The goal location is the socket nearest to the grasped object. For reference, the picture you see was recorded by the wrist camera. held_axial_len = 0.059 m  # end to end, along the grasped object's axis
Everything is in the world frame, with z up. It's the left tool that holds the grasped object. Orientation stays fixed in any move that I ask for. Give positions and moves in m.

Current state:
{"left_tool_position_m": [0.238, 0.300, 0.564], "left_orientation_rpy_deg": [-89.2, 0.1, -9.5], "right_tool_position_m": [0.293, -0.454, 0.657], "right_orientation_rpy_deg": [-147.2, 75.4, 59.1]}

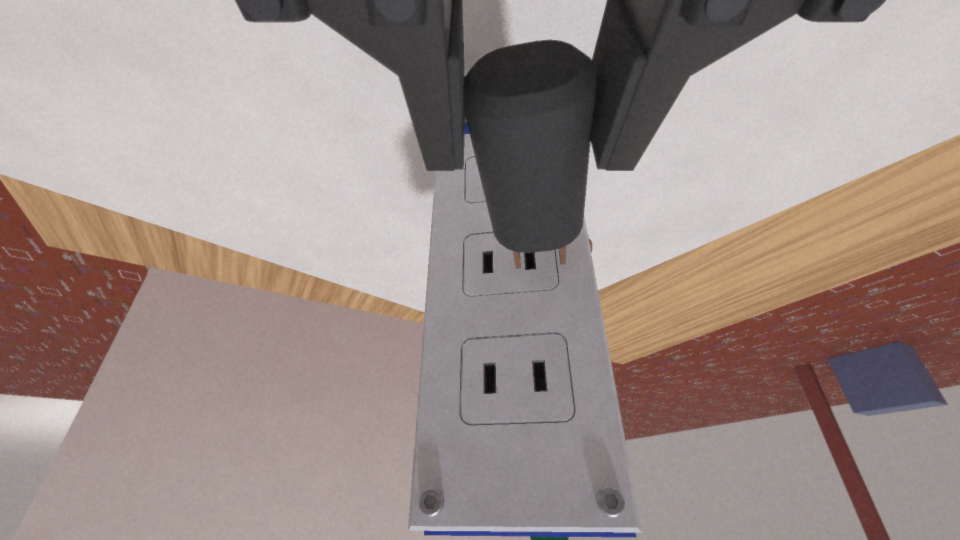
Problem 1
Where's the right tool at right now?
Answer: [0.293, -0.454, 0.657]

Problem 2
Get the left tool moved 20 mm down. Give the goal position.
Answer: [0.238, 0.300, 0.544]

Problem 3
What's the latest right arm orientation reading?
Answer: [-147.2, 75.4, 59.1]
